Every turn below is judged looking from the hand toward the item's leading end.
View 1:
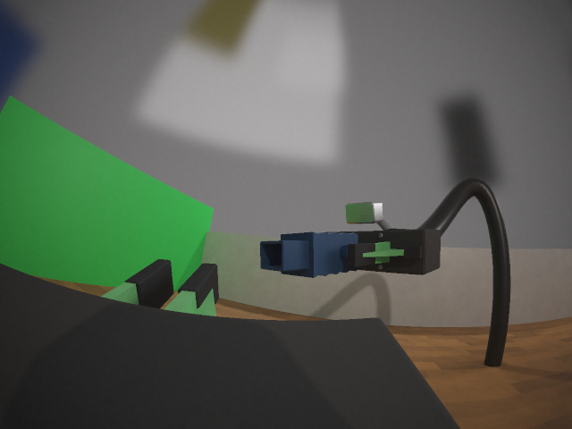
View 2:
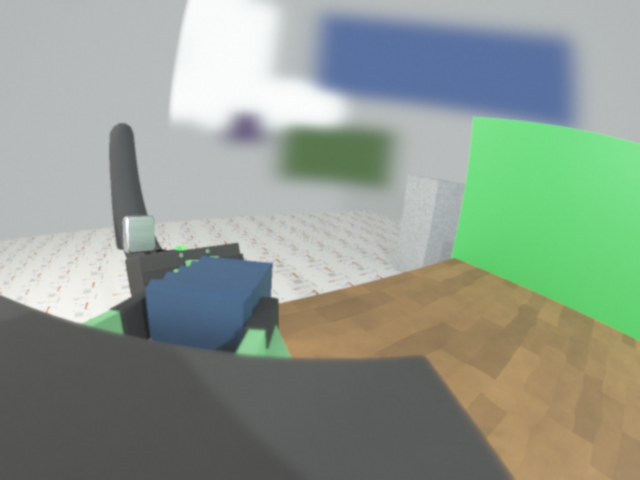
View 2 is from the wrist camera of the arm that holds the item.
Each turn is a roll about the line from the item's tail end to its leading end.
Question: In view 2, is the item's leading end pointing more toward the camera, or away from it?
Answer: Away

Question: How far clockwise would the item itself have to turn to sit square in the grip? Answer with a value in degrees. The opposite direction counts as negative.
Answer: -2
